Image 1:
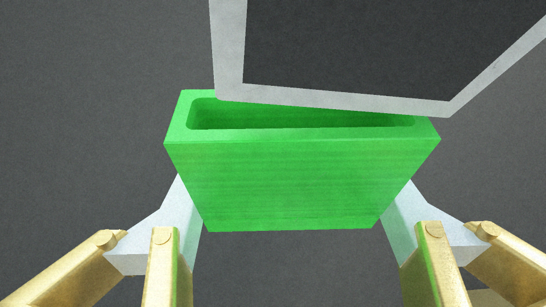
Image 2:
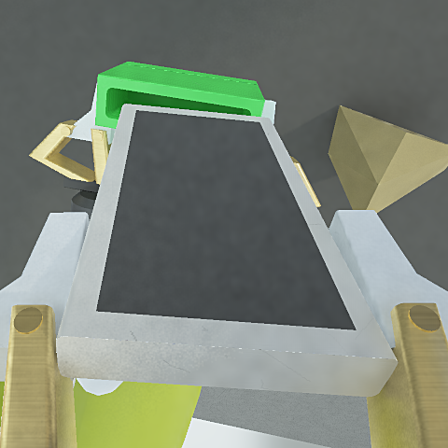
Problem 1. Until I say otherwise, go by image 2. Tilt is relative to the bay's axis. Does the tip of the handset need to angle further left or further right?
Further right
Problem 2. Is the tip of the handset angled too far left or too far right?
Too far left
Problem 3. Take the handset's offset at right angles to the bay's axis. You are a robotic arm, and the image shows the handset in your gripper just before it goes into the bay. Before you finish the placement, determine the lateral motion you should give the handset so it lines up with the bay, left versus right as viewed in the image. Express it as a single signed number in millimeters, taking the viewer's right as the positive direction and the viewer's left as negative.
-7.6 mm
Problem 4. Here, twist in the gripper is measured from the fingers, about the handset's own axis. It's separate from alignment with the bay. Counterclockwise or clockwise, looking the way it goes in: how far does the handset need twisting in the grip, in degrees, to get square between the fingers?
counterclockwise, 6.6 degrees
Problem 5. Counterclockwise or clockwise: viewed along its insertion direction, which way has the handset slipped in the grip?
It has slipped clockwise in the grip.
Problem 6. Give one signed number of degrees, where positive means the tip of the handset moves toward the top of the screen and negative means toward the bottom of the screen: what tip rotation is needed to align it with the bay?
-9.5
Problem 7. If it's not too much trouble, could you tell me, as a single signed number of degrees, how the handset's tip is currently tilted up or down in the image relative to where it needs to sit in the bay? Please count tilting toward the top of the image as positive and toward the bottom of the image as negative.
+9.5°
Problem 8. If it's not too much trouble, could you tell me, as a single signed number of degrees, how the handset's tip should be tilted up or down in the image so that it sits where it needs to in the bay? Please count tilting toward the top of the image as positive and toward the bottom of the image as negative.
-9.5°
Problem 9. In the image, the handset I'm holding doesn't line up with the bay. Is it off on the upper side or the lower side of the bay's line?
lower
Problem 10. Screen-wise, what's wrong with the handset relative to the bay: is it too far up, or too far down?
It's too far down on the screen.
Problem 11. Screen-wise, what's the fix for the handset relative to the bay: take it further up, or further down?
Take it further up on the screen.
